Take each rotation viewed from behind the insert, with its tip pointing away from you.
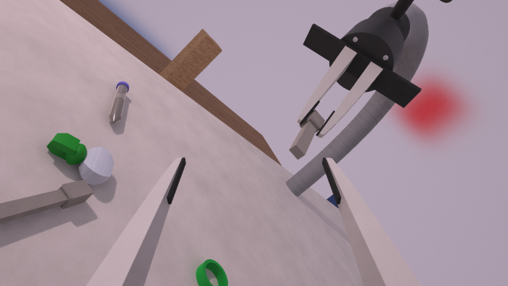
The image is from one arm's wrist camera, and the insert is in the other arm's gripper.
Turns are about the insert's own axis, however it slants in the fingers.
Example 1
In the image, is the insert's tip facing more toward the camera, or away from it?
Toward
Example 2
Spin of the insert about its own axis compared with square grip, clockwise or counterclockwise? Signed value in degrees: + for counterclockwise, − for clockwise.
17
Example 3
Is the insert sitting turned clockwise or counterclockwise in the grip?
Counterclockwise
